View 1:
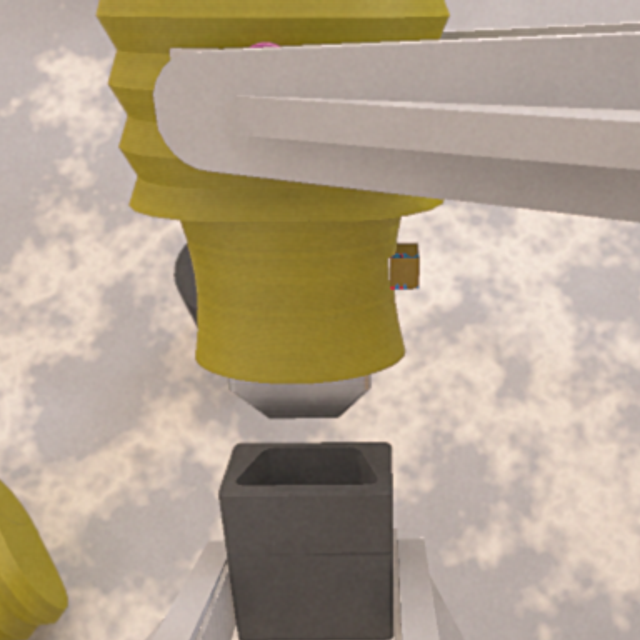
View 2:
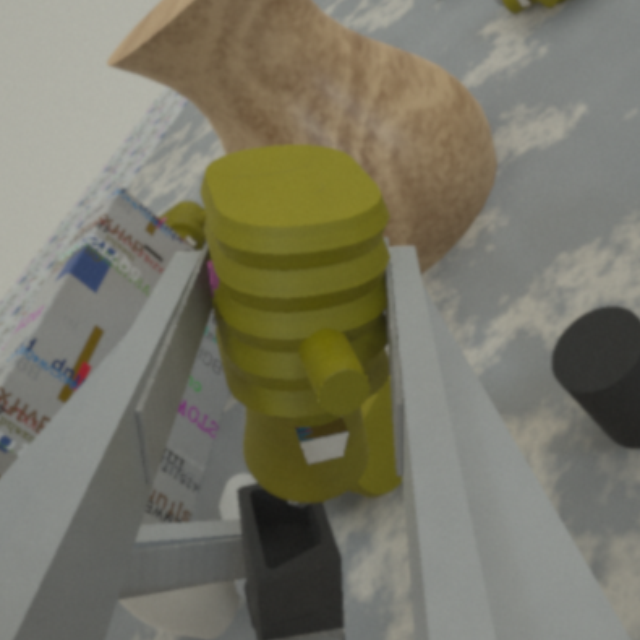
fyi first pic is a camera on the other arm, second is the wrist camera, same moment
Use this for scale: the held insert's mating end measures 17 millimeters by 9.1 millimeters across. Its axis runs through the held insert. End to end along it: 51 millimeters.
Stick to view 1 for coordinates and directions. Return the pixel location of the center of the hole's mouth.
[309, 465]

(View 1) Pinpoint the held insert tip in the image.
[305, 409]

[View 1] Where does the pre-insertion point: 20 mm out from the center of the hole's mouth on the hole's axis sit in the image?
[298, 311]

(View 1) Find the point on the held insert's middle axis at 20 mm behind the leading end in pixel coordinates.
[294, 250]

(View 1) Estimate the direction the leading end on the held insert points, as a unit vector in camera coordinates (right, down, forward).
[0.00, 0.85, 0.52]

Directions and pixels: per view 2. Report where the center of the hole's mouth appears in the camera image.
[286, 520]

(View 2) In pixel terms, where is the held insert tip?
[308, 484]

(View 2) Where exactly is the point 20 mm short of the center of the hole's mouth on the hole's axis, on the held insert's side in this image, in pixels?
[278, 417]

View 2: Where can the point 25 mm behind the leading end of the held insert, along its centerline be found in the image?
[299, 349]

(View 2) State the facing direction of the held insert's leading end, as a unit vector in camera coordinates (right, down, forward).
[0.00, 0.93, 0.38]

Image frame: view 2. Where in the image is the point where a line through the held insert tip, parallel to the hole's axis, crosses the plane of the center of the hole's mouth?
[309, 512]

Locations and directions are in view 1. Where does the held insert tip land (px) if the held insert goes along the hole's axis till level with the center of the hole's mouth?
[308, 450]

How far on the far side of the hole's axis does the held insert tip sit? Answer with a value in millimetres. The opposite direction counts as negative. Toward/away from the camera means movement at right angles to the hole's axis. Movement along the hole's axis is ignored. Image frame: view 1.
3.9

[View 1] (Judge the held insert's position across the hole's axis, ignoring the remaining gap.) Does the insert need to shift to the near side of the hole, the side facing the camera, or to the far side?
near

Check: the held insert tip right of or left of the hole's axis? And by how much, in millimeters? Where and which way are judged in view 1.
0.0 mm
